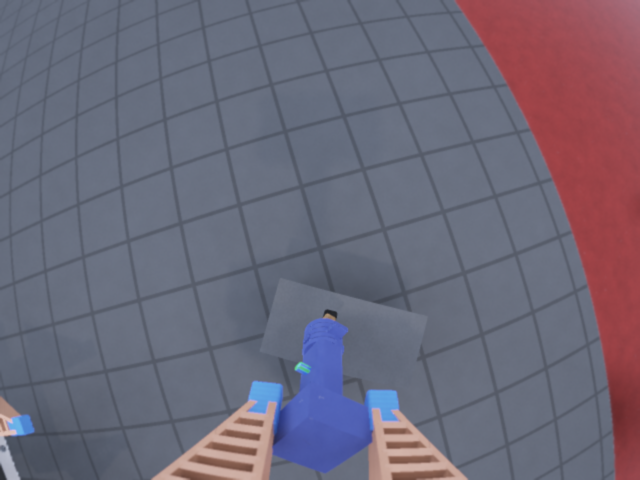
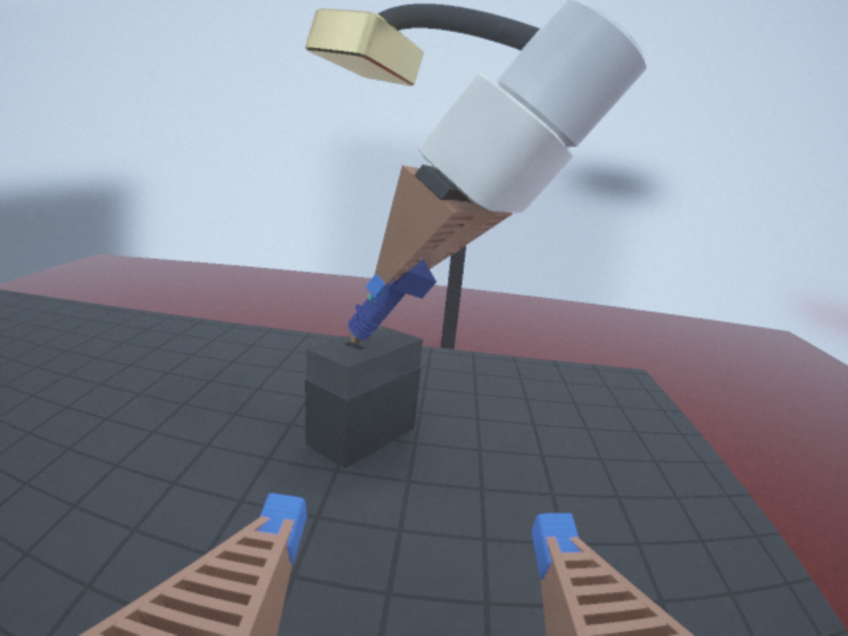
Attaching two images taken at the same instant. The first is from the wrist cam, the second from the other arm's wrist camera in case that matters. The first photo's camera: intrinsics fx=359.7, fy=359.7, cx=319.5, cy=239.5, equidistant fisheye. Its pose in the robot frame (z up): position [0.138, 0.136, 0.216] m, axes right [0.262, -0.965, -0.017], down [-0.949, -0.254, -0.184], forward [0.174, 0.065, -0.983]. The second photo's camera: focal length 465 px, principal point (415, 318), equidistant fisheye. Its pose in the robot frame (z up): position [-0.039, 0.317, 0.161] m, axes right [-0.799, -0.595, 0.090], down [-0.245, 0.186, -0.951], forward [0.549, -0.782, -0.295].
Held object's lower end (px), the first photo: (323, 324)
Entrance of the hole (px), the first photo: (327, 324)
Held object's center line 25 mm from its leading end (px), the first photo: (321, 367)
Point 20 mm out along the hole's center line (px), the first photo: (328, 327)
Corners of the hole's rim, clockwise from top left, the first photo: (325, 308), (338, 312), (330, 340), (317, 337)
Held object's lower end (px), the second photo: (353, 336)
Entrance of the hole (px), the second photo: (354, 345)
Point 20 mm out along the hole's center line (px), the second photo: (356, 312)
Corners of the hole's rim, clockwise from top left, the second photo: (343, 344), (350, 341), (365, 347), (359, 350)
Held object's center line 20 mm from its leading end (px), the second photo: (372, 313)
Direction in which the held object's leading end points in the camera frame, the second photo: [-0.60, 0.67, 0.45]
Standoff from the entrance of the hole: 6.0 mm
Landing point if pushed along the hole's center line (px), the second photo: (352, 346)
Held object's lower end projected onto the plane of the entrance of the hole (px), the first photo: (323, 323)
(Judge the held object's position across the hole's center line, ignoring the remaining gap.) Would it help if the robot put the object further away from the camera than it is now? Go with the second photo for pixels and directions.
Yes
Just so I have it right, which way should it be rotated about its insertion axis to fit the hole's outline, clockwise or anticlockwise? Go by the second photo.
Anticlockwise
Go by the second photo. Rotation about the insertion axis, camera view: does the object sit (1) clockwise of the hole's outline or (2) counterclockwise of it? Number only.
1
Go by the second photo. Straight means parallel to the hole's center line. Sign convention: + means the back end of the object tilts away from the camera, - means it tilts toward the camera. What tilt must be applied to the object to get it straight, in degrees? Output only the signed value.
+19.2
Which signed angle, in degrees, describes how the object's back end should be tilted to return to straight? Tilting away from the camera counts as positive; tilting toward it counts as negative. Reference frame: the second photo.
+19.2°
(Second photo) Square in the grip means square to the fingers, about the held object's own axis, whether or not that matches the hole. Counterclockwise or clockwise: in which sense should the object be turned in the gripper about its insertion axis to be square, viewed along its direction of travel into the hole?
Counterclockwise
